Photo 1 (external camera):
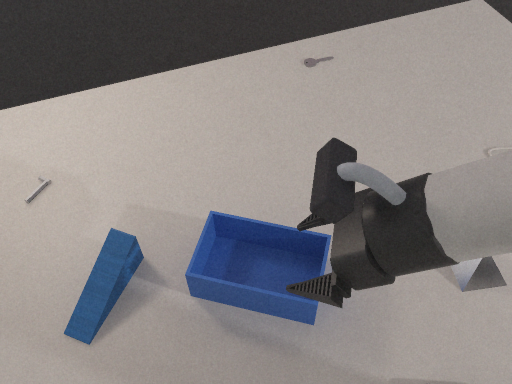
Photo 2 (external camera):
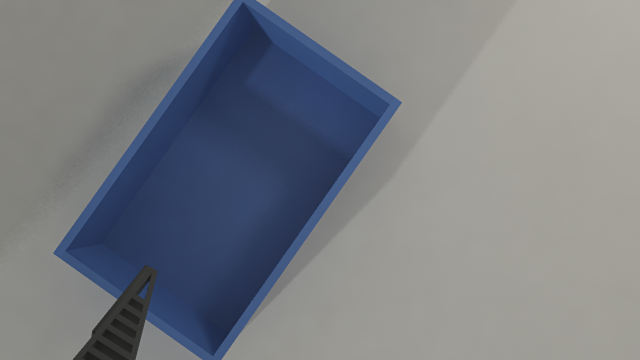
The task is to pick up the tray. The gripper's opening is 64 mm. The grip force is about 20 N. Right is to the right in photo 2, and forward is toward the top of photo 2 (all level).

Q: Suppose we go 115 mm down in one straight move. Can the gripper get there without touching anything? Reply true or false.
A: false
